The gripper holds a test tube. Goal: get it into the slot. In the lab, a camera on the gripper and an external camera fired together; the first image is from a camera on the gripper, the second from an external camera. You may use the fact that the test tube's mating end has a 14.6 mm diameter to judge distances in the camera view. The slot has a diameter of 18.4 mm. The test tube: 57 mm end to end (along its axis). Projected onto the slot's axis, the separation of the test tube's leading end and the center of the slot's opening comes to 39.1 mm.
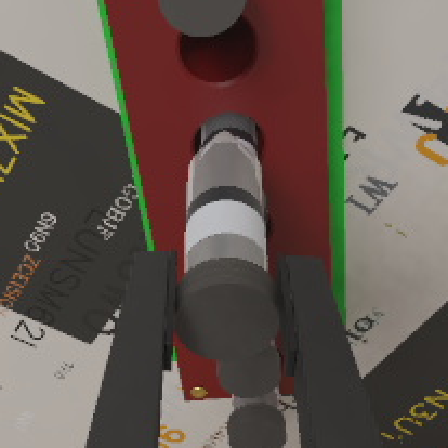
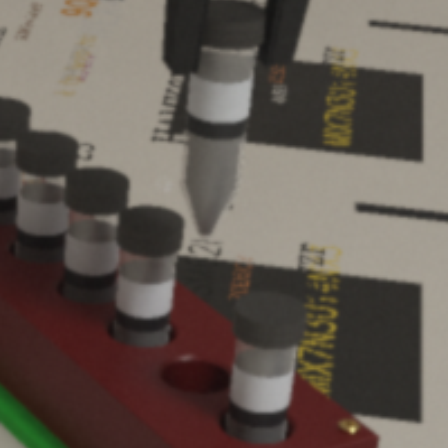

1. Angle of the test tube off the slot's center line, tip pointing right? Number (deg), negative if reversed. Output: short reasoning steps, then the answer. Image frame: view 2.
Tip at (204, 235)
50 mm back along its center line: (225, 40)
If it were straight, that would be at (225, 41)
The difference has a component of 0.5 px left
At about 4.28 px/mm, that's 0.5 / 4.28 = 0.1 mm
Its rear end leans asin(0.1 / 50) = 0° that way
=> 0
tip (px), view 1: (224, 139)
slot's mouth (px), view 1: (217, 48)
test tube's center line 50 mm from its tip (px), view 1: (225, 294)
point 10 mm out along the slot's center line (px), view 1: (217, 68)
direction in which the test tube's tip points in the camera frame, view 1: [0.06, -0.72, 0.69]
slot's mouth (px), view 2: (196, 374)
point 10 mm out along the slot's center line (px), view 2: (200, 340)
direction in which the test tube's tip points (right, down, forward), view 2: [-0.05, 0.83, 0.55]
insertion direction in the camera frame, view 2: [-0.05, 0.83, 0.55]
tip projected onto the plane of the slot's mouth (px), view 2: (190, 373)
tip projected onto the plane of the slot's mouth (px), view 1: (223, 52)
